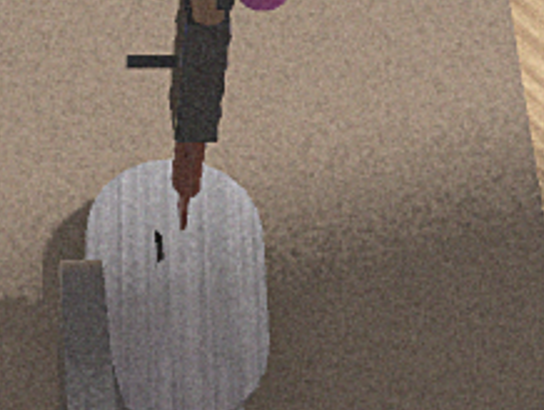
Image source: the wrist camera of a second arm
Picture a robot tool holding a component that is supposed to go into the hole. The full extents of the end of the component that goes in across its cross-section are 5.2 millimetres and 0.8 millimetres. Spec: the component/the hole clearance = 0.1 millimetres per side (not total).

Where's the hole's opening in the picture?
(159, 246)
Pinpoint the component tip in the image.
(181, 220)
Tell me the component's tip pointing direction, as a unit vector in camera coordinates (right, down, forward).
[0.01, 0.69, 0.72]
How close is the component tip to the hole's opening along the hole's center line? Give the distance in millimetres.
11.0 mm
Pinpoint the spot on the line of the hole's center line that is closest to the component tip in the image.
(164, 206)
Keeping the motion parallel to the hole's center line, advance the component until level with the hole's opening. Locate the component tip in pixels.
(176, 260)
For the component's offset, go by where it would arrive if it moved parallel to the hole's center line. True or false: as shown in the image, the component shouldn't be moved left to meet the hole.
False
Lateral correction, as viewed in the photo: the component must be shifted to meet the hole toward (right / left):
Left
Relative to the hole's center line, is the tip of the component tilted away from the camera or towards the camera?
towards
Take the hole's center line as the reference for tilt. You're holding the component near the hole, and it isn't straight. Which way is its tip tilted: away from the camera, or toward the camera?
toward
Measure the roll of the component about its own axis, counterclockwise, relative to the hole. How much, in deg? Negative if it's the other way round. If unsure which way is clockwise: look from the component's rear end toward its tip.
2
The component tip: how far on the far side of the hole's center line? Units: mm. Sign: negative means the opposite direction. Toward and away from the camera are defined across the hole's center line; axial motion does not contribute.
-1.8
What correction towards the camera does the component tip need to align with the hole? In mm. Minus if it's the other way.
-1.8
